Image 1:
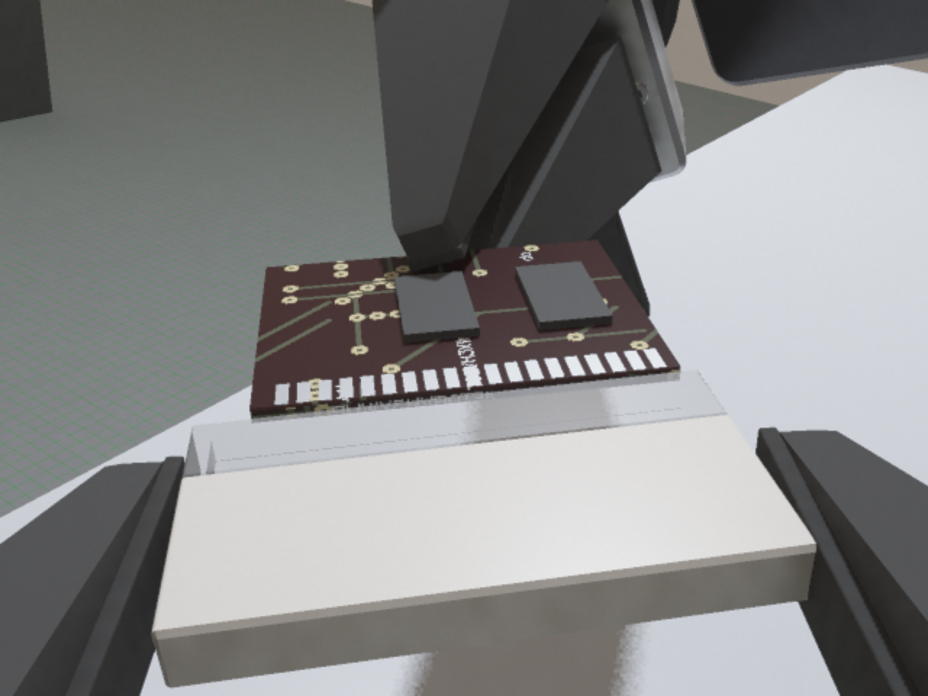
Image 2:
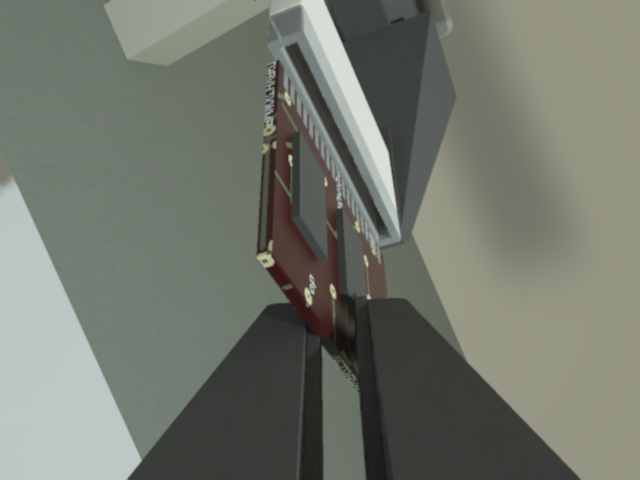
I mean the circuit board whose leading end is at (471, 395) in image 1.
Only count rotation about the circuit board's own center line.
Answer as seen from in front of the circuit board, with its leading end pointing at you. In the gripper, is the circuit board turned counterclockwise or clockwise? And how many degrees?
19.9° clockwise
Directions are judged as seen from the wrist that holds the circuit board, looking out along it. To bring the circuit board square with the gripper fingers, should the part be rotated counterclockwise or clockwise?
clockwise
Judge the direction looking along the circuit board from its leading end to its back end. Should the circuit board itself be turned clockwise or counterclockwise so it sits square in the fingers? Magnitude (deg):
19.9° counterclockwise
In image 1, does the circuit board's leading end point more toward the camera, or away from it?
toward
